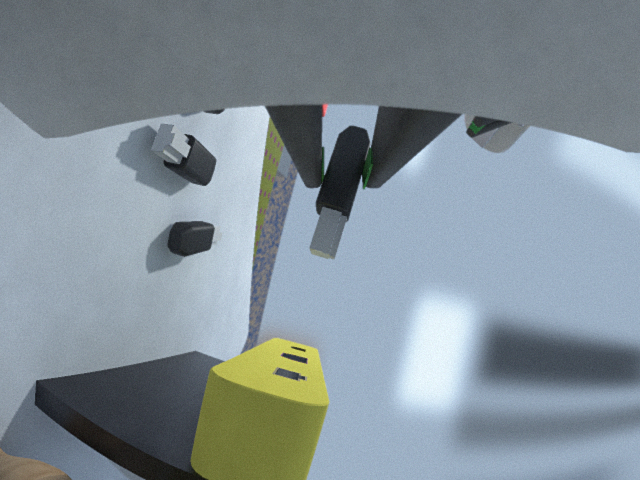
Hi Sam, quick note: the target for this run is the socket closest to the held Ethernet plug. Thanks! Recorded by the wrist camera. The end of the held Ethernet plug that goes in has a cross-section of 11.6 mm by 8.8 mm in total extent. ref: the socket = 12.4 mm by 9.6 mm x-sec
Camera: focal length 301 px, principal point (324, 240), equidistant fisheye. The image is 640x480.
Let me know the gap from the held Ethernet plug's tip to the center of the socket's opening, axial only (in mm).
41.8

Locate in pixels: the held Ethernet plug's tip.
(319, 254)

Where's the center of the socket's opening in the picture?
(287, 373)

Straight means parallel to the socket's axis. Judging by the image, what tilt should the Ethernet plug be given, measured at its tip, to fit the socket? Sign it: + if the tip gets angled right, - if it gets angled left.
2.5°

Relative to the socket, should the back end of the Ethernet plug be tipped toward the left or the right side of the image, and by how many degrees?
Toward the left side, 2.5 degrees

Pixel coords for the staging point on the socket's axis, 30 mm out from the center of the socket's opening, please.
(310, 287)

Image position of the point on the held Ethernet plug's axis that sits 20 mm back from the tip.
(336, 200)

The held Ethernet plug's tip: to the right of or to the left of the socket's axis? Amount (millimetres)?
0.1 mm left

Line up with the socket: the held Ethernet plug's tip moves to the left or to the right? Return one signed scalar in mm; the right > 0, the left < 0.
0.1

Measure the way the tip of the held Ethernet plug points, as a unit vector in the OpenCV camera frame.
[-0.29, 0.94, -0.19]

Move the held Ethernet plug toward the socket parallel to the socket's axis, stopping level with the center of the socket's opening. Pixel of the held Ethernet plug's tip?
(287, 373)

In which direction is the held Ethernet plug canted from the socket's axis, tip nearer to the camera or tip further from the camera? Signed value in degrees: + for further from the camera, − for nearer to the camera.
4.4

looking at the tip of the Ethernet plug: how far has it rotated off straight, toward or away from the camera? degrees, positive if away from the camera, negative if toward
+4.4°

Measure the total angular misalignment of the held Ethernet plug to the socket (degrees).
5.1
